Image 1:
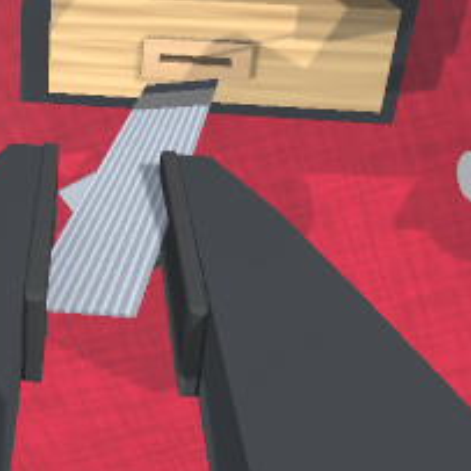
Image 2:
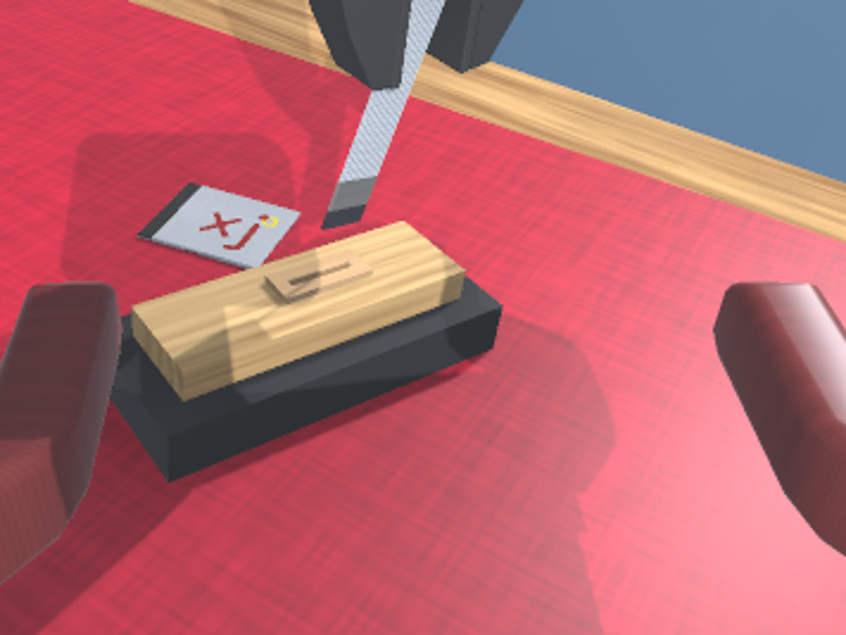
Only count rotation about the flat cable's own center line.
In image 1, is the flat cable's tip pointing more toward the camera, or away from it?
away

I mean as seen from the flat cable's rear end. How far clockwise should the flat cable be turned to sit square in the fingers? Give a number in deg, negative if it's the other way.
18

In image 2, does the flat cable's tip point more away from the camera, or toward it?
away

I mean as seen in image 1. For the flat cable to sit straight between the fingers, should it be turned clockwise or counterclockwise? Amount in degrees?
clockwise, 18 degrees
